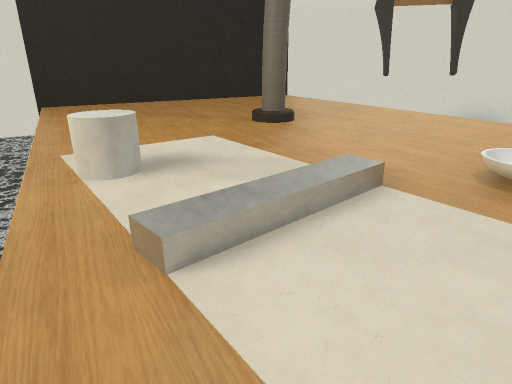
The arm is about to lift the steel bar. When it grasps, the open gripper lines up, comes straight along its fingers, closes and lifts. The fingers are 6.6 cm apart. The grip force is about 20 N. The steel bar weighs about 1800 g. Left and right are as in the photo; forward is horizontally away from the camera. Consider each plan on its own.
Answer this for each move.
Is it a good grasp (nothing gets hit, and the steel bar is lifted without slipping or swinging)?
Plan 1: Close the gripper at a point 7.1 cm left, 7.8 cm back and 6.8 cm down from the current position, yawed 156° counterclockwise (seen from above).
No.
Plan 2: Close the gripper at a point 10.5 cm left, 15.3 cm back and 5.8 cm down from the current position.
No.
